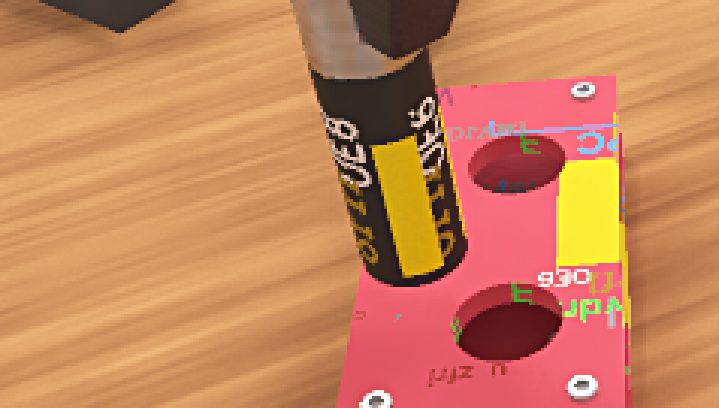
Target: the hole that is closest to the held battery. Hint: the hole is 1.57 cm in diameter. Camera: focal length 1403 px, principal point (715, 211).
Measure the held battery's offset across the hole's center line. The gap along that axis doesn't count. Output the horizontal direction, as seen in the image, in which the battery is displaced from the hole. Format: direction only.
left

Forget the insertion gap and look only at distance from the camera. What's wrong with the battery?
Too far from the camera.

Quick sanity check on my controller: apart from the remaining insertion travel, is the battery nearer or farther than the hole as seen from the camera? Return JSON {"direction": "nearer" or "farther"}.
{"direction": "farther"}
